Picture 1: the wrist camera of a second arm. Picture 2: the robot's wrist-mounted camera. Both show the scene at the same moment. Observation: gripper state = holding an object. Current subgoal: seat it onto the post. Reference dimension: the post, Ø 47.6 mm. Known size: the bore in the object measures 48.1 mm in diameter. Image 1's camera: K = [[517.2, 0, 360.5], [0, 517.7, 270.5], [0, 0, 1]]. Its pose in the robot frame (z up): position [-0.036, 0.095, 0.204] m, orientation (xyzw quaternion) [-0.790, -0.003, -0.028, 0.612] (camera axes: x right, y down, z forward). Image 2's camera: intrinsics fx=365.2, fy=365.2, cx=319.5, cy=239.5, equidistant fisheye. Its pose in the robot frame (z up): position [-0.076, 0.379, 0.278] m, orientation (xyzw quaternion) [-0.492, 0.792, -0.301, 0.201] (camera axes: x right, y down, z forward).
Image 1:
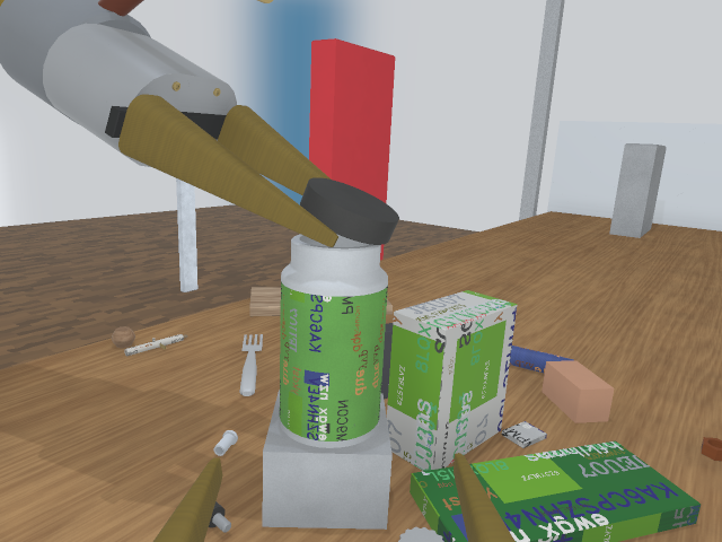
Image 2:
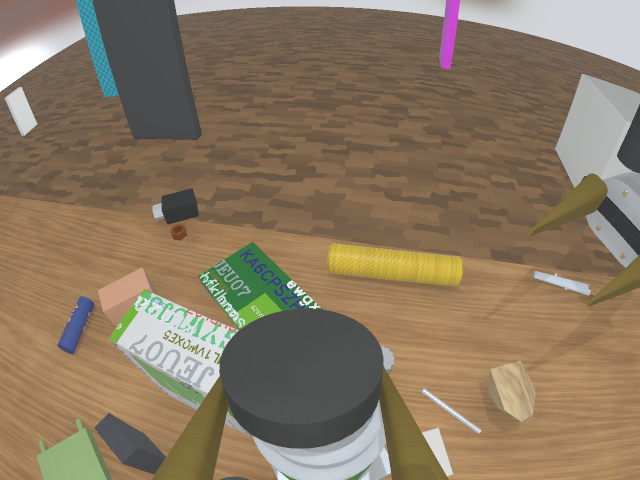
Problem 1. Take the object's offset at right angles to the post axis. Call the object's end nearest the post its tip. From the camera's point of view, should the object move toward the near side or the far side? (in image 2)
Toward the near side.
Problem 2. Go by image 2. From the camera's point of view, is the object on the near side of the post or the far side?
The far side.
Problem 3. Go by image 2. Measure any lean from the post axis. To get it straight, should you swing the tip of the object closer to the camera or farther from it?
farther
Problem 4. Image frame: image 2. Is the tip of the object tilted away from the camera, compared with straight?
No
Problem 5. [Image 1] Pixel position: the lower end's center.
(345, 221)
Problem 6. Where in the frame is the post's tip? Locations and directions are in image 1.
(336, 239)
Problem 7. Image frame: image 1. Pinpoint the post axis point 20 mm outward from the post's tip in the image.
(337, 201)
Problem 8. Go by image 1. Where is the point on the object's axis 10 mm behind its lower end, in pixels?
(352, 204)
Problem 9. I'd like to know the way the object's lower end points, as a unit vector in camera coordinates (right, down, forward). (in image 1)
[-0.38, 0.85, 0.36]
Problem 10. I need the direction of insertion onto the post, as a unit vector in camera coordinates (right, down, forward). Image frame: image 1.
[-0.05, 0.97, 0.25]
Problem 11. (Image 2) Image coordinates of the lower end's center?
(303, 384)
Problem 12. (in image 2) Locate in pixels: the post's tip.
(319, 399)
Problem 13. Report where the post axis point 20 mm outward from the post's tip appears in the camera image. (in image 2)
(318, 380)
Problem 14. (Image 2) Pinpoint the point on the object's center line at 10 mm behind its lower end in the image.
(301, 364)
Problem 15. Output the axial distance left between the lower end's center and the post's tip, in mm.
9.4
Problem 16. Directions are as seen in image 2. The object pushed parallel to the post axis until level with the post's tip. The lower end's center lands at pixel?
(304, 393)
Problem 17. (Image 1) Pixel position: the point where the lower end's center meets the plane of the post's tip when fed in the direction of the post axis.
(344, 238)
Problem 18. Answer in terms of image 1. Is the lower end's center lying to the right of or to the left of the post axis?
Right
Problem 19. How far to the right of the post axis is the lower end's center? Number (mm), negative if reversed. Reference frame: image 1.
4.3
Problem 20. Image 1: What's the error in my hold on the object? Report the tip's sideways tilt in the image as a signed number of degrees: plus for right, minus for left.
-19°
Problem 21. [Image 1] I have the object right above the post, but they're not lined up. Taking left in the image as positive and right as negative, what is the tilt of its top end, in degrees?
-19°
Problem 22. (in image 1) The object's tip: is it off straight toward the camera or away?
Away, by 9°.
